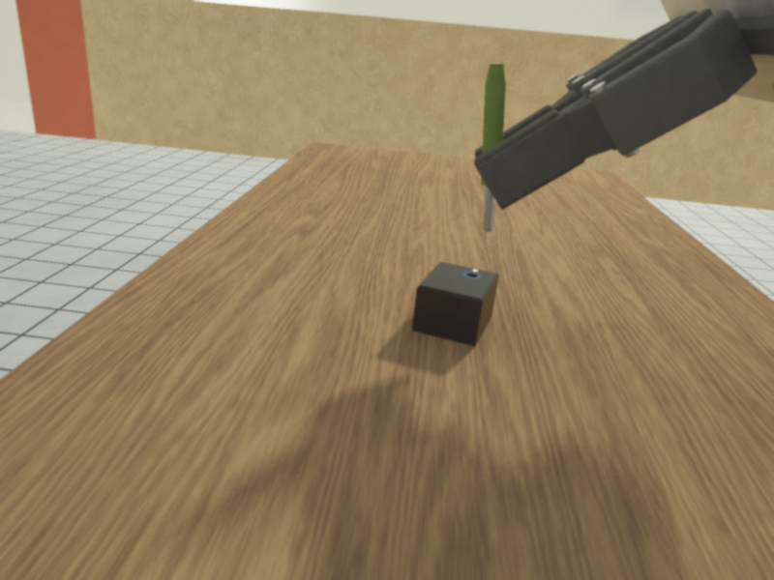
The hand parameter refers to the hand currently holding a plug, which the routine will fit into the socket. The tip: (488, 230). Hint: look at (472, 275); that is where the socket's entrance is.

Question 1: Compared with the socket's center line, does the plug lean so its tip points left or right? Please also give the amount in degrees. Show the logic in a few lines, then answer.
Tip at (488, 230)
50 mm back along its center line: (495, 92)
If it were straight, that would be at (510, 93)
The difference has a component of 15.2 px left
At about 2.92 px/mm, that's 15.2 / 2.92 = 5.2 mm
Its tail end leans asin(5.2 / 50) = 6° that way, so its tip points right
Answer: 6 degrees right
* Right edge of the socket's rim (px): (477, 276)
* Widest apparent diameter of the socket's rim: 12 px
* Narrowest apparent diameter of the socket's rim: 4 px
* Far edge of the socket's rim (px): (472, 273)
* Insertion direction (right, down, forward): [-0.08, 0.91, 0.40]
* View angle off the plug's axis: 73 degrees
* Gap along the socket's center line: 19.1 mm
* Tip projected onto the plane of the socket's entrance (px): (481, 277)
